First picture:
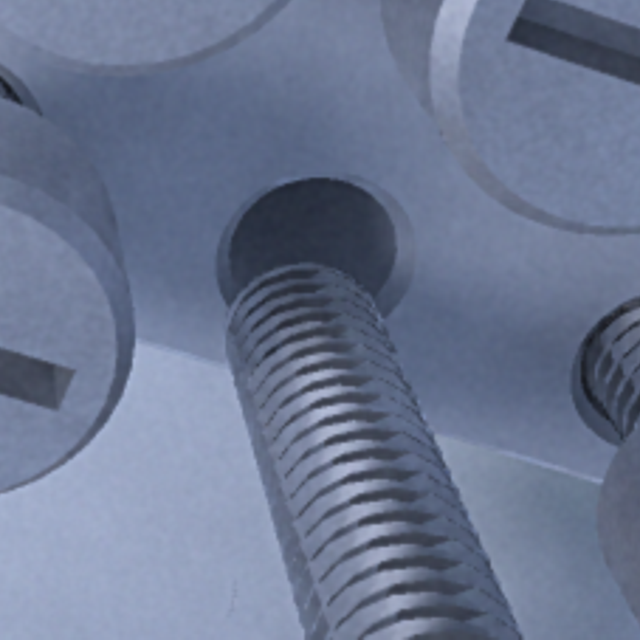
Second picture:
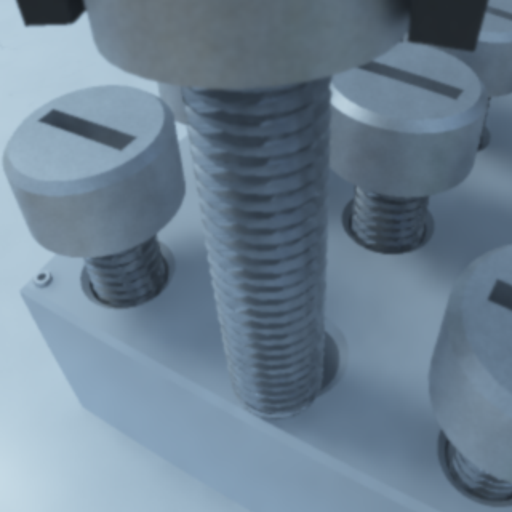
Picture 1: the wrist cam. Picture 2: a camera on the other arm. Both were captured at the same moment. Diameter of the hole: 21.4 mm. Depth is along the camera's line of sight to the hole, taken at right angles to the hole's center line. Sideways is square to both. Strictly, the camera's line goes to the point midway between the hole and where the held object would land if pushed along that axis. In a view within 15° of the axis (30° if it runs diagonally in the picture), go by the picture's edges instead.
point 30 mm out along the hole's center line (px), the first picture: (375, 403)
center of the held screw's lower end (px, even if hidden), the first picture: (298, 325)
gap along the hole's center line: 0.0011 m
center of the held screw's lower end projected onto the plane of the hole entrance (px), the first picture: (297, 320)
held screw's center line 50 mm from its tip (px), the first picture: (401, 610)
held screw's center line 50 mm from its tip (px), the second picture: (264, 213)
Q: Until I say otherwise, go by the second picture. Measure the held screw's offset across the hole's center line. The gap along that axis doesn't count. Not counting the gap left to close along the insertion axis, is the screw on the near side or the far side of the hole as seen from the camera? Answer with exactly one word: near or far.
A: near
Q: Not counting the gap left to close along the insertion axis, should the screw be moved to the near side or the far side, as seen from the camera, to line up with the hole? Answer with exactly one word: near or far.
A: far
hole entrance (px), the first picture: (316, 260)
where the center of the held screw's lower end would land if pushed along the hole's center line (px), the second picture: (276, 383)
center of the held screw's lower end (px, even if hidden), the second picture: (276, 381)
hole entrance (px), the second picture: (293, 352)
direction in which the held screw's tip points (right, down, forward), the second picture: [0.02, 0.59, 0.81]
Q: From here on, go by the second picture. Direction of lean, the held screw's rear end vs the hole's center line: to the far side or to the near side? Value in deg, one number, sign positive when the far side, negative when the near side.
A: 0
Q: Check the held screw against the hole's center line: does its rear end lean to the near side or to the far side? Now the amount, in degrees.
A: 0 degrees
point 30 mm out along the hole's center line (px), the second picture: (290, 263)
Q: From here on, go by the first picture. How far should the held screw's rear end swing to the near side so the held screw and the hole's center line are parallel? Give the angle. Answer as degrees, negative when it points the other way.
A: 0
